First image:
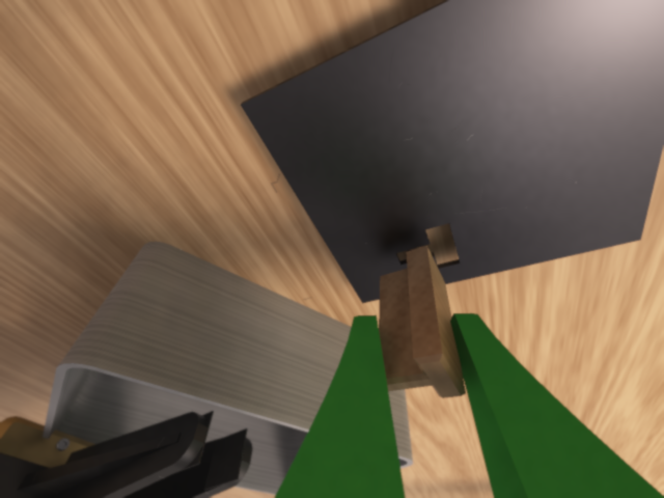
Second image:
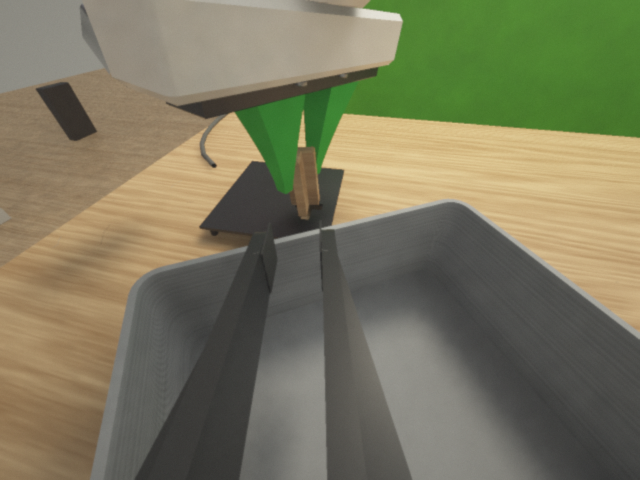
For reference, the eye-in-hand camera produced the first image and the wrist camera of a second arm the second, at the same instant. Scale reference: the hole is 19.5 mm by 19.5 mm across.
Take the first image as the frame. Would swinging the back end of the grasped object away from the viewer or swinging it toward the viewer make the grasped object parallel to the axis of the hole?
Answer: Away
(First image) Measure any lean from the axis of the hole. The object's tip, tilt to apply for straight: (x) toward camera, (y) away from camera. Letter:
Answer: x
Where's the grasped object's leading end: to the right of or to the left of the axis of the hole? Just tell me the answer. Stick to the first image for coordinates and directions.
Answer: Left
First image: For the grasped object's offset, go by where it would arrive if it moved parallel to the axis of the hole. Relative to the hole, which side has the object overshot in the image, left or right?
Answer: Left
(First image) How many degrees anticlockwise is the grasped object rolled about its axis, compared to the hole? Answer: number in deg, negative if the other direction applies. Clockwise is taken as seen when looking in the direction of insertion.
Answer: 6
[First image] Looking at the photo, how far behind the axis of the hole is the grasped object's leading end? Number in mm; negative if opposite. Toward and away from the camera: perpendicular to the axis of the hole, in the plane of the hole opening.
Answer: 1
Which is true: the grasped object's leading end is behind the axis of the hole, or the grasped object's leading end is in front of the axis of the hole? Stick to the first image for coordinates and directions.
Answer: Behind
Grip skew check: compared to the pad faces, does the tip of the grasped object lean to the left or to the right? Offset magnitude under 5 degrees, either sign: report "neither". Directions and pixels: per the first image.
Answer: Right
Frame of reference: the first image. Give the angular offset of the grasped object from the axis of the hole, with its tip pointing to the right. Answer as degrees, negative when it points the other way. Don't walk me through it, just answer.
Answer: 3
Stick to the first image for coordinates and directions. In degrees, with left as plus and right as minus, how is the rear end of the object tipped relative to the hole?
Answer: +3°
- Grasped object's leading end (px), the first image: [408, 271]
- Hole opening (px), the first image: [425, 252]
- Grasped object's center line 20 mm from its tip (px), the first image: [412, 320]
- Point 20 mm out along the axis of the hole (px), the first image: [436, 298]
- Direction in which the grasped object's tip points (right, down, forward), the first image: [0.13, -0.64, 0.75]
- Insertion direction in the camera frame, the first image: [0.05, -0.68, 0.73]
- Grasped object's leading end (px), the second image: [304, 208]
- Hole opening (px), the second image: [307, 210]
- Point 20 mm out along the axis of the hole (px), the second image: [306, 186]
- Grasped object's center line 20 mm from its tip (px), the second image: [301, 183]
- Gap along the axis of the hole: 7 mm
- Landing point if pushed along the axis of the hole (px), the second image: [305, 216]
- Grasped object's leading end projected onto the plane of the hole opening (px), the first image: [406, 257]
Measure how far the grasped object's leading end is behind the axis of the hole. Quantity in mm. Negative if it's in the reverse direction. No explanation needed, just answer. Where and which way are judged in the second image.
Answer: -7
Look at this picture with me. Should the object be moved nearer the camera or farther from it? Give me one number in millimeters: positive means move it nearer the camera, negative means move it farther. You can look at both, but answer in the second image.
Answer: -7 mm
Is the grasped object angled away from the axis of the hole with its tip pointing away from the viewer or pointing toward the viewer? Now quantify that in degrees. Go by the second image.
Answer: 2 degrees away
